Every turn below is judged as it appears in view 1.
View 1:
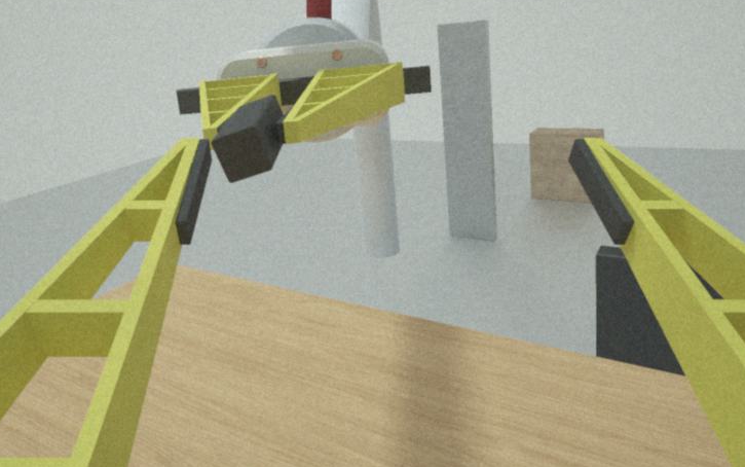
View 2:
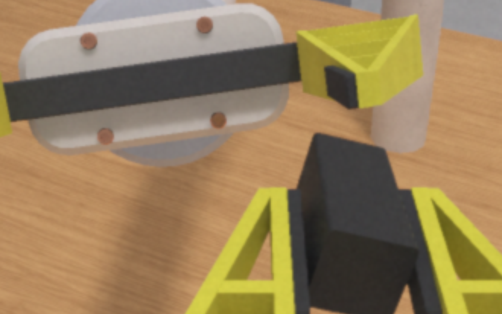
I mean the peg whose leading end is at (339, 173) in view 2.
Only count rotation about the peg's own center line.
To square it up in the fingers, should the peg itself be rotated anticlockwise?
no
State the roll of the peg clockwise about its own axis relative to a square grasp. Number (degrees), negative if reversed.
-14
